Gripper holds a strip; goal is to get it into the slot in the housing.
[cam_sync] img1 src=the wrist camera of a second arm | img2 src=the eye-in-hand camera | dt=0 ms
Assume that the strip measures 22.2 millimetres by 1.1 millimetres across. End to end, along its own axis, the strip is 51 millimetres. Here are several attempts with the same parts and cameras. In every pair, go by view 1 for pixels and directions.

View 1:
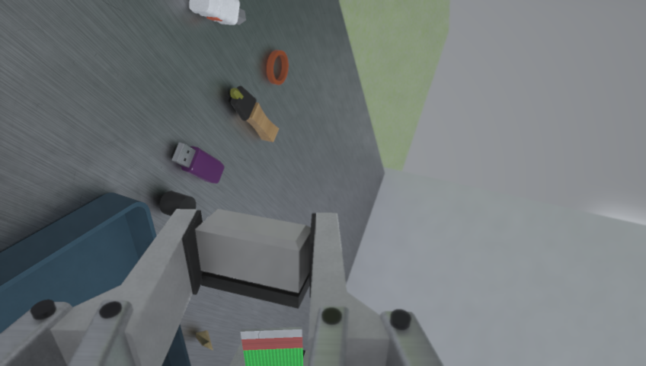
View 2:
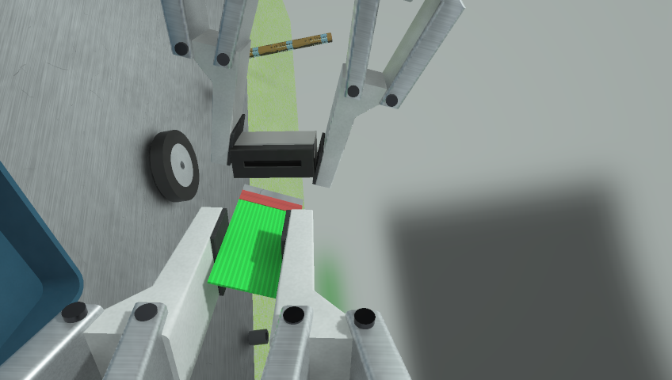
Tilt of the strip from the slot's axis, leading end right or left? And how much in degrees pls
Left, 2.6°

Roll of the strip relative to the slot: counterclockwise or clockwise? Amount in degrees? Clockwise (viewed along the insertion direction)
Clockwise, 19.0°

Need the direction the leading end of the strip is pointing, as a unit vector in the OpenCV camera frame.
[0.00, -0.88, -0.48]

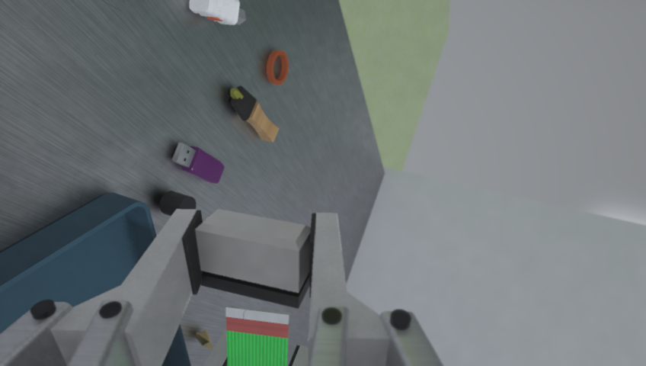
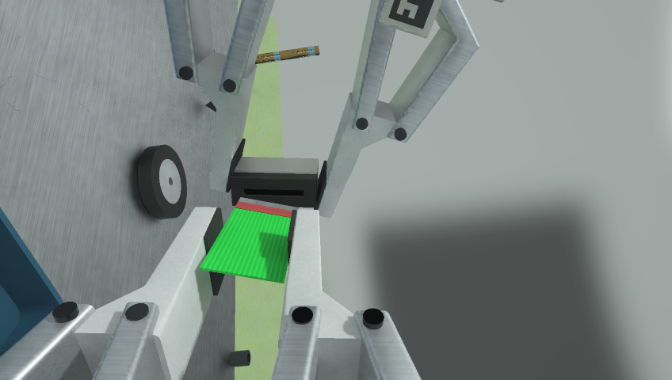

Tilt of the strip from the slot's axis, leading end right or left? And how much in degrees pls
Right, 2.5°

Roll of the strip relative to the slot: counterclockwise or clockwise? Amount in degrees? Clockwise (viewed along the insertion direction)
Clockwise, 9.6°

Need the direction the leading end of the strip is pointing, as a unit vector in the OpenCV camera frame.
[0.06, -0.94, -0.34]

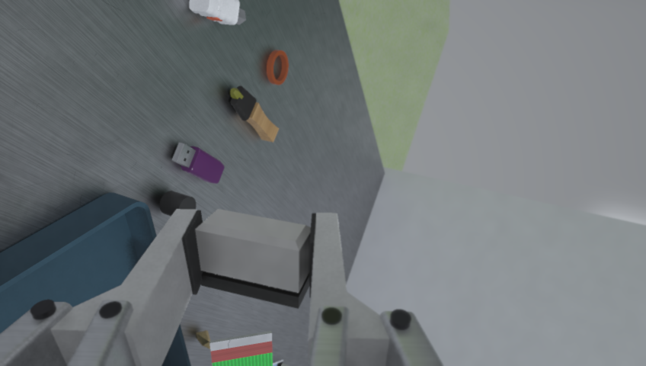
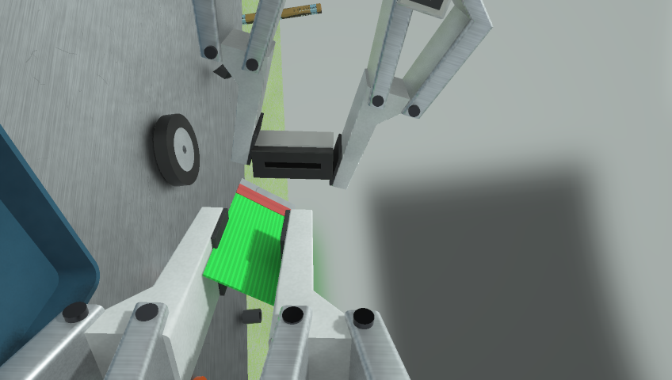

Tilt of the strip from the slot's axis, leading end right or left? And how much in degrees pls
0.0°

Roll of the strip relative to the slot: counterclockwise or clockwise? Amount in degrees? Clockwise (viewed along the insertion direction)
Clockwise, 30.2°

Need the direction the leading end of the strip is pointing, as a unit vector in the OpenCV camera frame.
[0.04, -0.90, -0.43]

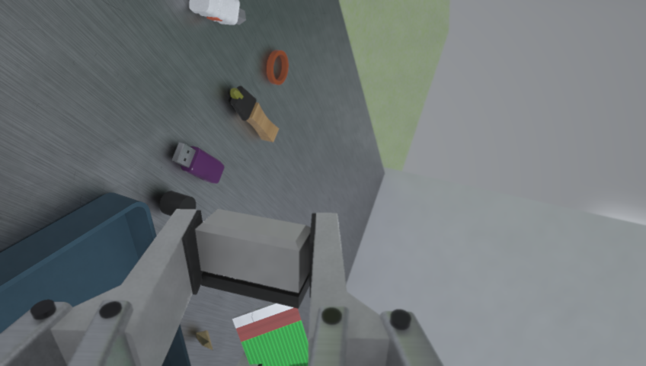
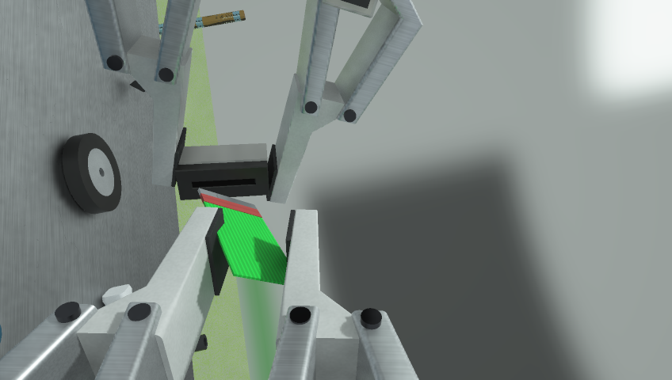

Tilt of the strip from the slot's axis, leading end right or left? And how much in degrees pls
Left, 14.1°

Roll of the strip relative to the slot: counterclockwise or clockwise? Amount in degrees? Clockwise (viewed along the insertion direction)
Clockwise, 30.9°

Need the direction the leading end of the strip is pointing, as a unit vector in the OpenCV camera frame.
[-0.23, -0.92, -0.32]
